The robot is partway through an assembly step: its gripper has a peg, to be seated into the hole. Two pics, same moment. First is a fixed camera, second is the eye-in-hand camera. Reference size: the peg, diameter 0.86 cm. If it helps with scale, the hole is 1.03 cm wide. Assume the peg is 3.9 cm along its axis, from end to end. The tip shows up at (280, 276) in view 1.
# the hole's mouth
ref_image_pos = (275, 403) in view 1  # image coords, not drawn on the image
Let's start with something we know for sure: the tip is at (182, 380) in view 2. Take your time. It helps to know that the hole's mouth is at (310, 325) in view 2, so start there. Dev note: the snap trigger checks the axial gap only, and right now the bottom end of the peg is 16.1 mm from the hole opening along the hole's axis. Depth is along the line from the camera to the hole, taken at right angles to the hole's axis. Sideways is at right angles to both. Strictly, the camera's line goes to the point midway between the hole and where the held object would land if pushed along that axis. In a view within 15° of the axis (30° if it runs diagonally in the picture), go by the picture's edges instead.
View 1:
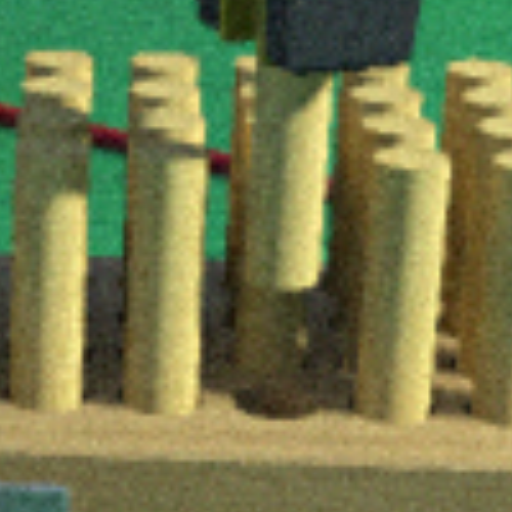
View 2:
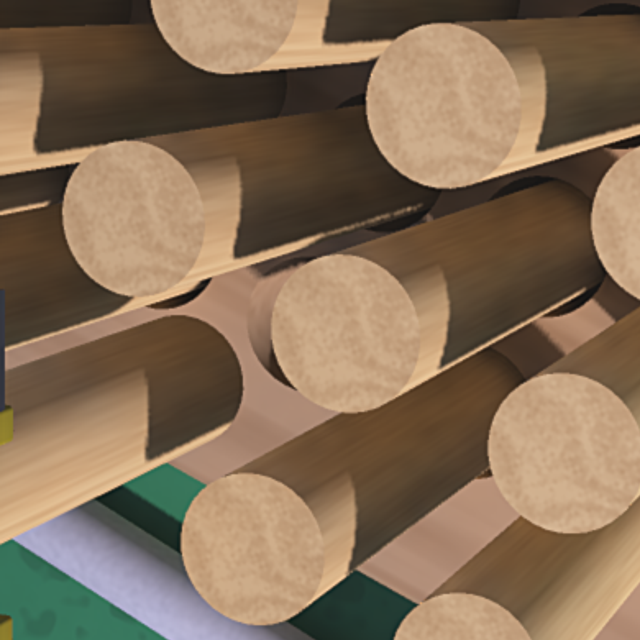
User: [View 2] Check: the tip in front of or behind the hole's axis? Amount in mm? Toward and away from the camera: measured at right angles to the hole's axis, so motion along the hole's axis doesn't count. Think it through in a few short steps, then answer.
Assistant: View 2: tip at (182, 380), hole at (310, 325)
View 1: tip at (280, 276), hole at (275, 403)
Let g be the gap along the axis, d the offset away from view 2's camera, and s the offset downward in view 2
s ≈ 0.1 mm
In view 2 it looks 8.6 mm out along the axis: 0.5 g + 0.87 d = 8.6
In view 1 it looks 14.6 mm out along the axis: 0.92 g - 0.31 d - 0.23 s = 14.6
Solving: g = 16.1 mm, d = 0.6 mm
=> 0.6 mm behind
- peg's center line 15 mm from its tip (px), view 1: (288, 151)
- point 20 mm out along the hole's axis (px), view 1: (285, 242)
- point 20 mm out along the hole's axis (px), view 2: (155, 388)
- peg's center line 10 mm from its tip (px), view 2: (87, 419)
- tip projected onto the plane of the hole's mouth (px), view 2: (303, 330)
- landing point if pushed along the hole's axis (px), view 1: (272, 405)

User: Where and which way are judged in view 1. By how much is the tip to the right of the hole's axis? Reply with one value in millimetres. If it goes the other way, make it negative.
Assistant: -0.3

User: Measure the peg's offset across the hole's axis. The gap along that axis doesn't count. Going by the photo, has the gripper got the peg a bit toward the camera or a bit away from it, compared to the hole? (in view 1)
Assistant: A bit toward the camera, 0.7 mm.

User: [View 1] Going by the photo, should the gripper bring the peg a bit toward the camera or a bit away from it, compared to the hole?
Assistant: A bit away from the camera, 0.7 mm.
